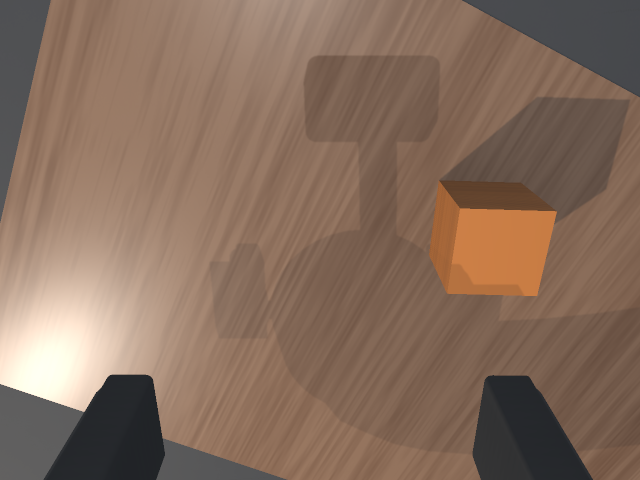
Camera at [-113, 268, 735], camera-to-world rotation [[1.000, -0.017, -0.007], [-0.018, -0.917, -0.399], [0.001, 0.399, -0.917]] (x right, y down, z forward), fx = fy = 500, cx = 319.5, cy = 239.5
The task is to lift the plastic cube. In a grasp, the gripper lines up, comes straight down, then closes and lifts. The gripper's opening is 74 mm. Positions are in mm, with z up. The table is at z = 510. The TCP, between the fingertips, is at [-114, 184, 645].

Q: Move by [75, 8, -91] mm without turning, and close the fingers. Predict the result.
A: The fingers miss it, and close on air.

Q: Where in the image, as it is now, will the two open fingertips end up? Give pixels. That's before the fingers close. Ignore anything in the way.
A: [415, 229] and [603, 229]

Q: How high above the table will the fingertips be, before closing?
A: 43 mm

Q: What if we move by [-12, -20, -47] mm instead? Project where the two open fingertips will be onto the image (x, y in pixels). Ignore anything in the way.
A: [174, 362] and [394, 362]

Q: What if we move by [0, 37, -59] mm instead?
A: [198, 186] and [435, 186]

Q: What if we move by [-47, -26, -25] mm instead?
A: [40, 425] and [286, 426]

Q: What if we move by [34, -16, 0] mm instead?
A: [306, 466] and [607, 466]

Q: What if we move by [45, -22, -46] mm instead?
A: [343, 367] and [564, 367]

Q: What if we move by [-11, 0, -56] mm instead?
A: [175, 296] and [395, 296]
